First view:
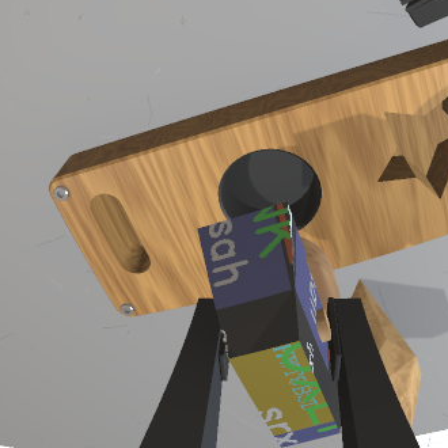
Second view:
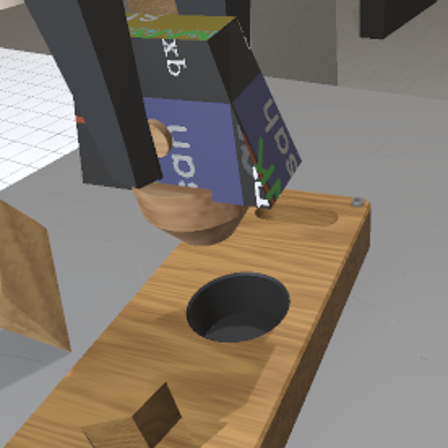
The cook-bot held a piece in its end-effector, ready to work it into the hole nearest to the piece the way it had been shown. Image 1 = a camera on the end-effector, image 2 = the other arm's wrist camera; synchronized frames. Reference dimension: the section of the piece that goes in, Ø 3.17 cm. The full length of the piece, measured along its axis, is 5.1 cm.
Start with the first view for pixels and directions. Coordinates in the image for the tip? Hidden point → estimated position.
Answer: (272, 259)
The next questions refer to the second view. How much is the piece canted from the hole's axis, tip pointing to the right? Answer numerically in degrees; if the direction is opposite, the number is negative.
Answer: +1.1
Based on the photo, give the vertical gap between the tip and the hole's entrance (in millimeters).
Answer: 27.6 mm
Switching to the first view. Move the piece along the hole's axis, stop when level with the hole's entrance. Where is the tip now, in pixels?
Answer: (270, 209)
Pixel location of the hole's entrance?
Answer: (269, 196)
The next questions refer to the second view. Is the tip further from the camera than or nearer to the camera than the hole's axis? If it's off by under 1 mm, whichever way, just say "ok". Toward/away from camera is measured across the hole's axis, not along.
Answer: further
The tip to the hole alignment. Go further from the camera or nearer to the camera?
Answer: nearer
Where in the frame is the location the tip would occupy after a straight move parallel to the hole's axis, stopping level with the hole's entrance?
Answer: (226, 299)
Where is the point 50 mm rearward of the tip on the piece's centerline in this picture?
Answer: (153, 33)
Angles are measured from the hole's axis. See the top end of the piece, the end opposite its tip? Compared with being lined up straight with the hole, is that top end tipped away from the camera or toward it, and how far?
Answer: Toward the camera, 2.7 degrees.
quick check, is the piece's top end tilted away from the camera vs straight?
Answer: no
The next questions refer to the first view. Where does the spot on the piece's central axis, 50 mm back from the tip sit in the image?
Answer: (288, 395)
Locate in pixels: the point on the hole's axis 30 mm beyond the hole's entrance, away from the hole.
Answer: (272, 249)
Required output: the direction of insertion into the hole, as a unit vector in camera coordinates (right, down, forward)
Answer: [-0.04, -0.33, 0.94]
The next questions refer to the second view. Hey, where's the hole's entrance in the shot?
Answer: (238, 304)
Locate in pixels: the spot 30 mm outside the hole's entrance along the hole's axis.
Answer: (219, 225)
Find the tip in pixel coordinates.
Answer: (207, 227)
